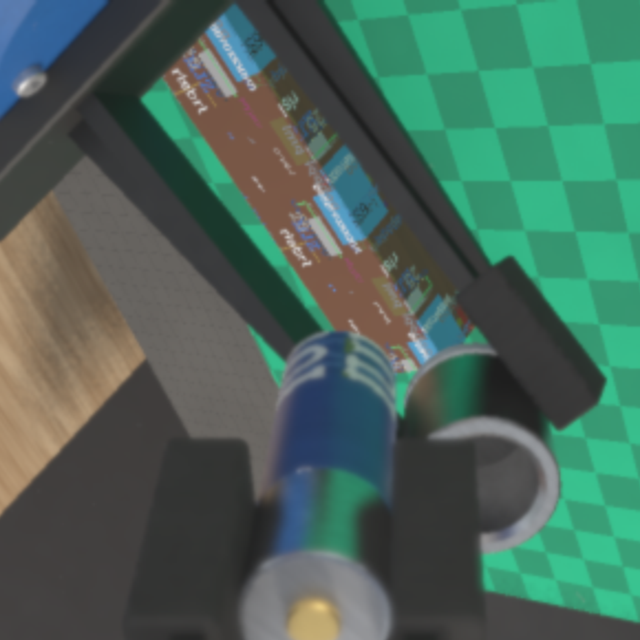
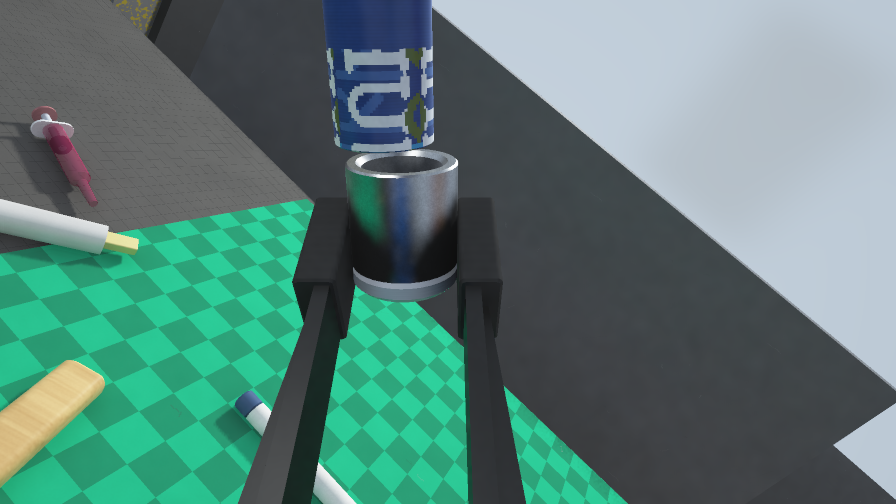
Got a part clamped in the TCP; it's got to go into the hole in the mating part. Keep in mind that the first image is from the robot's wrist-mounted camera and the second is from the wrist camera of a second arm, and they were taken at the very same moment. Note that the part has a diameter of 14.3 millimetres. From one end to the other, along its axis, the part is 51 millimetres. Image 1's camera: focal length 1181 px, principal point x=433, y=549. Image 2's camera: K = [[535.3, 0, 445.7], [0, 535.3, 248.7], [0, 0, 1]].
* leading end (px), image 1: x=339, y=382
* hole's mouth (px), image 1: x=482, y=489
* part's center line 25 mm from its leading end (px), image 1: x=329, y=481
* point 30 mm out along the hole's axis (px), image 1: x=494, y=614
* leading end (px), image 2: x=384, y=143
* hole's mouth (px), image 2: x=401, y=160
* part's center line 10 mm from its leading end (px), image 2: x=381, y=71
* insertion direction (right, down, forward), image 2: [0.00, 0.92, 0.40]
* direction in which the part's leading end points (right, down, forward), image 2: [0.01, 0.92, 0.40]
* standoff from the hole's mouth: 9.9 mm
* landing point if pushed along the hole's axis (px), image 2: x=387, y=207
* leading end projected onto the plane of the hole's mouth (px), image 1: x=343, y=349
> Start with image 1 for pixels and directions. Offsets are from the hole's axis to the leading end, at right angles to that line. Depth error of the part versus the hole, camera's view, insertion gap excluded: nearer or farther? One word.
nearer
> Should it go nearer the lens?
No
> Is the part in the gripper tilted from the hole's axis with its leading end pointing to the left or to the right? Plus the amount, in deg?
0 degrees
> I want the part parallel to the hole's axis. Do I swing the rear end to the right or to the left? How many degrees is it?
0 degrees
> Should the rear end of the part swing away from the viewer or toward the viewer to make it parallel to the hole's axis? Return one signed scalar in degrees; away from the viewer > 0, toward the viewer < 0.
0
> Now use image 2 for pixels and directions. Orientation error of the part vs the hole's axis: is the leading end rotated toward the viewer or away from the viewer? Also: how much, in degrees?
0 degrees
